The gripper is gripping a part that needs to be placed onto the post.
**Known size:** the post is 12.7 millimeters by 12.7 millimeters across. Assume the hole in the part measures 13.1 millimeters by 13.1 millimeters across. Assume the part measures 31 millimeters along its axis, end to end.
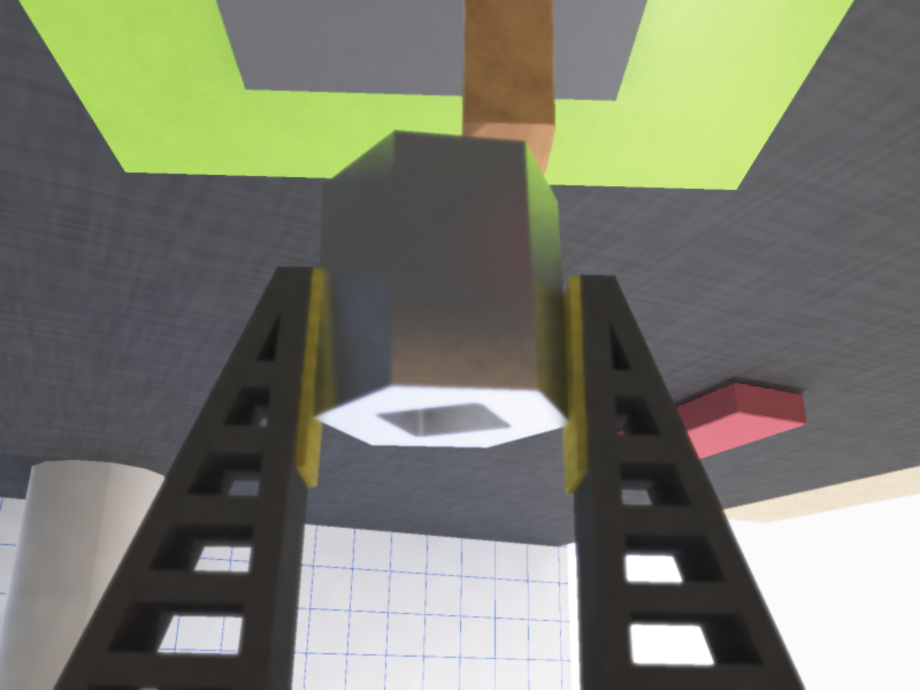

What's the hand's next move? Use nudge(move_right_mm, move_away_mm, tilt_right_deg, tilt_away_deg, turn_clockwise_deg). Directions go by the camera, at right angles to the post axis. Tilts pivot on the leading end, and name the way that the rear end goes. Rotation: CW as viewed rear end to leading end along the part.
nudge(8.6, 6.5, -2, -2, 22)
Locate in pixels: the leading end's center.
[442, 191]
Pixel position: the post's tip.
[506, 150]
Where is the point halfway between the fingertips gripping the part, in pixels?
[446, 289]
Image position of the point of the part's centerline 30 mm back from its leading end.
[445, 413]
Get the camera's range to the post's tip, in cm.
12.5 cm
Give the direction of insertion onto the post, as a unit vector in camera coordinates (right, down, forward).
[0.02, -0.93, 0.36]
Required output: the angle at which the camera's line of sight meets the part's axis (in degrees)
60.4°
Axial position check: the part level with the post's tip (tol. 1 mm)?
no
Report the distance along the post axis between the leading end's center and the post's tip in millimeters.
10.8 mm
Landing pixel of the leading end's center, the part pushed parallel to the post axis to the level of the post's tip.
[444, 122]
